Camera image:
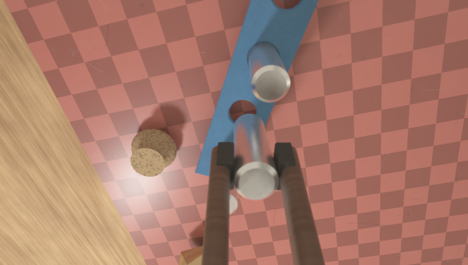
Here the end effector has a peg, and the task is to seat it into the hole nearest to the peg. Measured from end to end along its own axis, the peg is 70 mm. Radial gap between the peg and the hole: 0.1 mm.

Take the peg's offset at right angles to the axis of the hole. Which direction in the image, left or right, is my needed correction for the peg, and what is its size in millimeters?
Left, 3.8 mm

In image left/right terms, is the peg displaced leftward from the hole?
No

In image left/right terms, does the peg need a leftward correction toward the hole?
Yes

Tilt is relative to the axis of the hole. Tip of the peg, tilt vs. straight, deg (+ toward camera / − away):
-6°

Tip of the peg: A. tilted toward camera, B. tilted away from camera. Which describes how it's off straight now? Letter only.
B

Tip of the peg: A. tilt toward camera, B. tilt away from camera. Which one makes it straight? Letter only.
A
